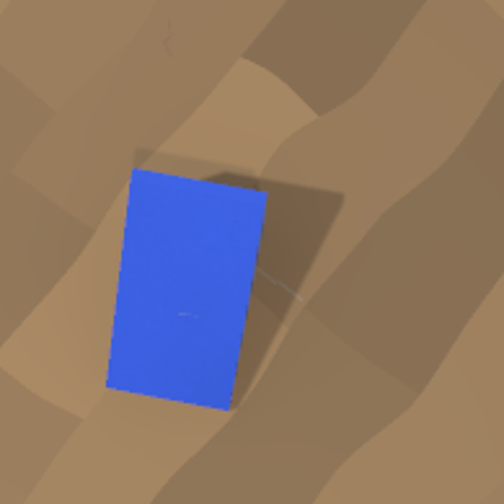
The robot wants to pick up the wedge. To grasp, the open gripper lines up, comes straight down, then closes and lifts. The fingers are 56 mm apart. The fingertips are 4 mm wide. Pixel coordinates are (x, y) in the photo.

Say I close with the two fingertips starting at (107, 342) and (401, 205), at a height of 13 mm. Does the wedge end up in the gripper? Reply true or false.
false
